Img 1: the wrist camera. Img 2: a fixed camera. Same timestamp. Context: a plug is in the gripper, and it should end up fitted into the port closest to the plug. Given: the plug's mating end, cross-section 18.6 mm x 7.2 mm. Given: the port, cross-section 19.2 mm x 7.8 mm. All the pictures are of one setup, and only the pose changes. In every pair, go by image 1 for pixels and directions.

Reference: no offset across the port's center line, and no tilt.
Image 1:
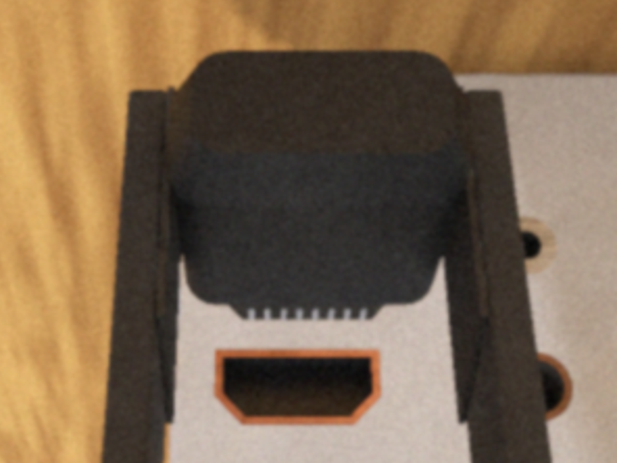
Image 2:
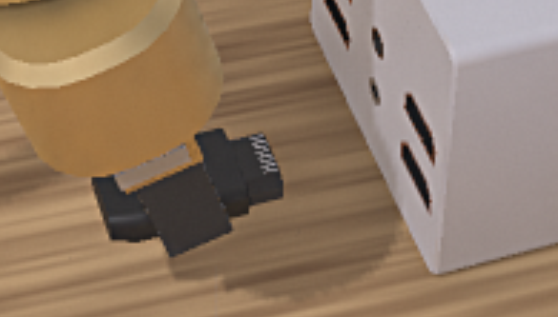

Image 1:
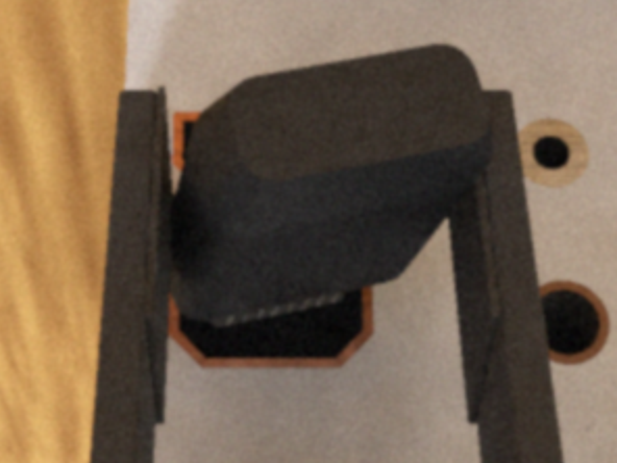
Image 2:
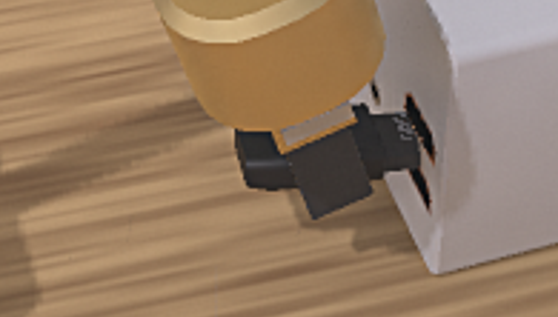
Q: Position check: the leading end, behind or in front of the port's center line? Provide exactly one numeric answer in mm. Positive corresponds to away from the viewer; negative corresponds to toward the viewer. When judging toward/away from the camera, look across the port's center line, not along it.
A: +3.7
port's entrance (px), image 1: (270, 322)
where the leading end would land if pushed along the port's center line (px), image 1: (270, 287)
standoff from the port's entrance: 2.1 mm

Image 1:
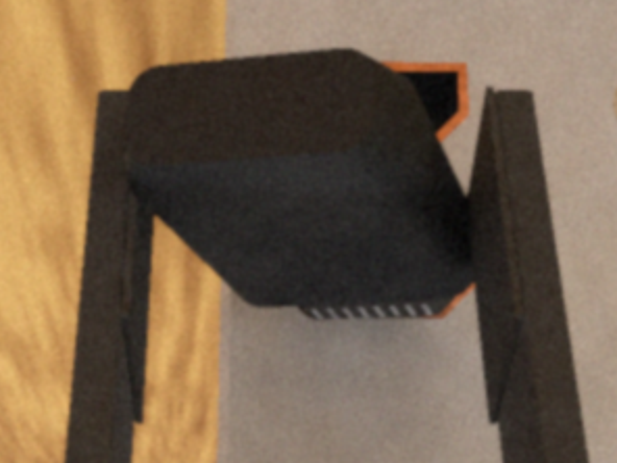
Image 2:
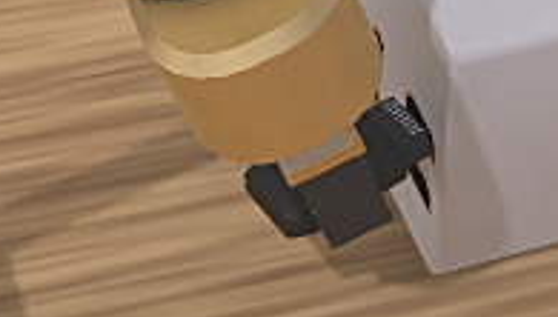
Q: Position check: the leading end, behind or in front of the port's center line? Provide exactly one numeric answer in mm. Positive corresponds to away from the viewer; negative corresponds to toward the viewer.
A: -2.0
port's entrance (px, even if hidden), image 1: (374, 272)
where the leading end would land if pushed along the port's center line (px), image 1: (375, 291)
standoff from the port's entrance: 2.9 mm

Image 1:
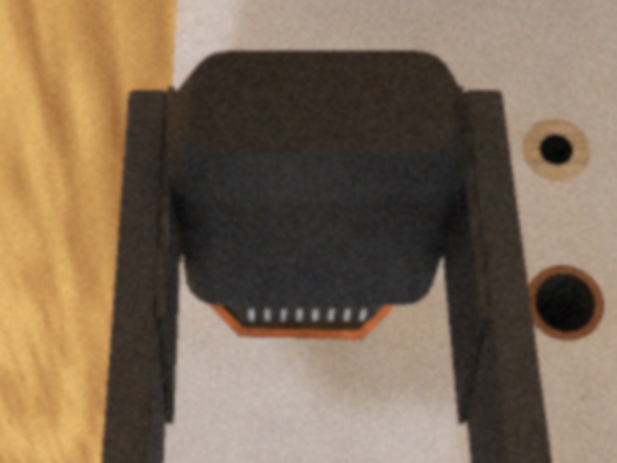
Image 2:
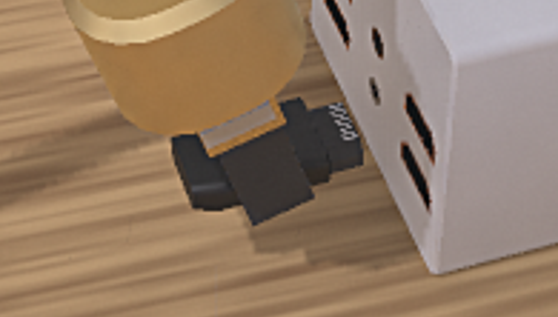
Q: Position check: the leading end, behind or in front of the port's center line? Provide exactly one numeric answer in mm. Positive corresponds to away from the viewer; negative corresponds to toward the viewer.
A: -4.5
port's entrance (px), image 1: (301, 297)
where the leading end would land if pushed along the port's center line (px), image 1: (302, 335)
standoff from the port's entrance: 18.9 mm
